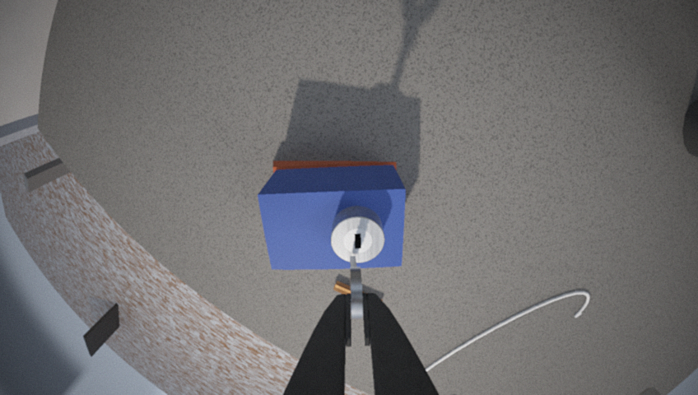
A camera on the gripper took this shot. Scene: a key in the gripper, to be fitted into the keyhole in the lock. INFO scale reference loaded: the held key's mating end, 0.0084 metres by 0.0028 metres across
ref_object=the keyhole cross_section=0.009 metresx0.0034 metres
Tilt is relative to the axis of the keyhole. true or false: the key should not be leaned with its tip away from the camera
true
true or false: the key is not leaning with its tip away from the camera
false
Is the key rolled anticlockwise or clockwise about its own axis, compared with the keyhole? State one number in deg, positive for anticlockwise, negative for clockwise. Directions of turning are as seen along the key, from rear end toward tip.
-1
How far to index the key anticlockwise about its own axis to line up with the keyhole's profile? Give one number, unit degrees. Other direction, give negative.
1
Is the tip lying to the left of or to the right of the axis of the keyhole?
left
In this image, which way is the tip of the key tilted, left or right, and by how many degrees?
Left, 2 degrees
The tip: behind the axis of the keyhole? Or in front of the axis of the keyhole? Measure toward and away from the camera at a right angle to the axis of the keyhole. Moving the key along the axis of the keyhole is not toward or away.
behind
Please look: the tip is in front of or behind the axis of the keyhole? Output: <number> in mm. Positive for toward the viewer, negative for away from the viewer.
-10.5
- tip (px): (352, 262)
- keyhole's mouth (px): (357, 241)
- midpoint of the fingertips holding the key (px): (356, 297)
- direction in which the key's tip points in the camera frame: [-0.02, -0.06, 1.00]
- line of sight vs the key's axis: 16 deg
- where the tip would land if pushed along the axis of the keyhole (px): (352, 258)
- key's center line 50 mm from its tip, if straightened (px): (354, 337)
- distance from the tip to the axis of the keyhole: 10.9 mm
